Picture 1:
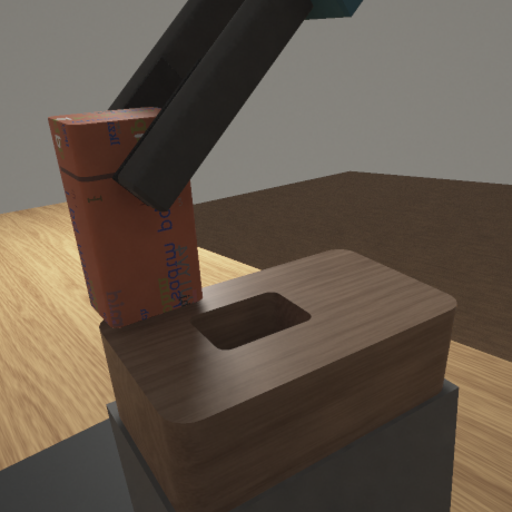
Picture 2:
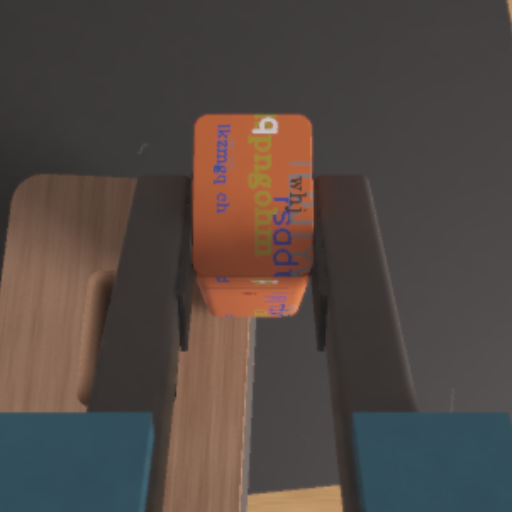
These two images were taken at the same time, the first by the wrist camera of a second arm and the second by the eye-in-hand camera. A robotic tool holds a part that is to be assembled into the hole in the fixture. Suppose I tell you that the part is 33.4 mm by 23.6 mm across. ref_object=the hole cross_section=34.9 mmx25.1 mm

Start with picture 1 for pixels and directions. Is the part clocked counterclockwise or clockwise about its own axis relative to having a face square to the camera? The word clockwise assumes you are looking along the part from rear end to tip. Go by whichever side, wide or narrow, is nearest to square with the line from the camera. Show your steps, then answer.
Across its tip, its midline runs from (100, 316) to (190, 287)
Square to the camera, that would run from (97, 308) to (195, 293)
So it's rolled about 20° counterclockwise
So: Counterclockwise

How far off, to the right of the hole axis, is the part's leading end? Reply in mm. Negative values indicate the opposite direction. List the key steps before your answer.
Tip at (147, 301), hole at (250, 318)
Gap along the axis ≈ 1.0 mm
Pushed straight in, it lands at (147, 303)
Its miss has a component of 100.3 px left
Scale that way ≈ 2.99 px/mm
Offset = 100.3 / 2.99 = 33.5 mm
So: -33.5

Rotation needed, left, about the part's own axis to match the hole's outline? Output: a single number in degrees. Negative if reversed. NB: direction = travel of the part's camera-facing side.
+3

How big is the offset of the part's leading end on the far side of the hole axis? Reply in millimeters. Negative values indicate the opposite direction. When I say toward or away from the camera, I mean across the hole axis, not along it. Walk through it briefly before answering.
Tip at (147, 301), hole at (250, 318)
Gap along the axis ≈ 1.0 mm
Pushed straight in, it lands at (147, 303)
Its miss has a component of 25.8 px to the far side
Scale that way ≈ 1.4 px/mm
Offset = 25.8 / 1.4 = 18.4 mm
So: +18.4
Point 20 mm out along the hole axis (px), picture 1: (247, 262)
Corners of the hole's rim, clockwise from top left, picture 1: (185, 318), (273, 290), (316, 317), (222, 353)
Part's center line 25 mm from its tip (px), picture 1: (136, 233)
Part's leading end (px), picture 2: (252, 252)
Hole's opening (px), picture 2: (130, 338)
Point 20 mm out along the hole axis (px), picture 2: (119, 330)
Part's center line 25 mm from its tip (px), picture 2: (252, 232)
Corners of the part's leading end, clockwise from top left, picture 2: (208, 191), (296, 191), (298, 316), (206, 316)
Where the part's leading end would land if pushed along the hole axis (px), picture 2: (252, 253)
